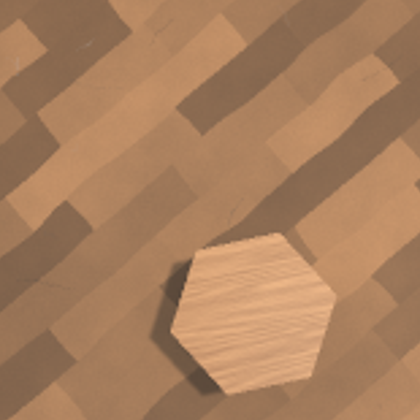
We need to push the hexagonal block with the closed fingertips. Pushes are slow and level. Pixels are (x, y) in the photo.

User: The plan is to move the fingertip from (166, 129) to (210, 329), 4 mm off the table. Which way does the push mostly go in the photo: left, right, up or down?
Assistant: down

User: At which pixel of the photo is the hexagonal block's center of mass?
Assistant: (249, 317)

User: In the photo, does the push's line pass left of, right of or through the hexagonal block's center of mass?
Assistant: Left of it

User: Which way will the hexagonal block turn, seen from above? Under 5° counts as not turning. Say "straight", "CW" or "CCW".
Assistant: CCW
